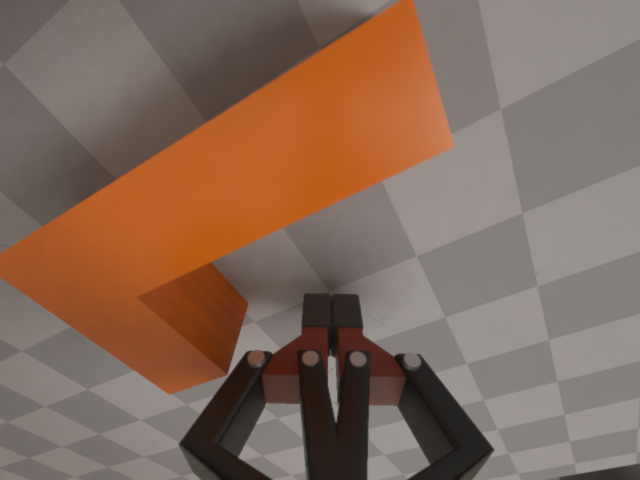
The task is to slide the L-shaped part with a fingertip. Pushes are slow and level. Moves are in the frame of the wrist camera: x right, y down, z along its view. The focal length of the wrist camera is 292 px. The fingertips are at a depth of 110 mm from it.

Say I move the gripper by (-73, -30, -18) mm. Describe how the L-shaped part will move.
It slides, and turns clockwise by about 45° (seen from above).

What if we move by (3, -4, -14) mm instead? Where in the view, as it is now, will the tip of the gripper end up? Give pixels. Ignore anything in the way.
(340, 309)

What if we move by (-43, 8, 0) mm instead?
(217, 331)
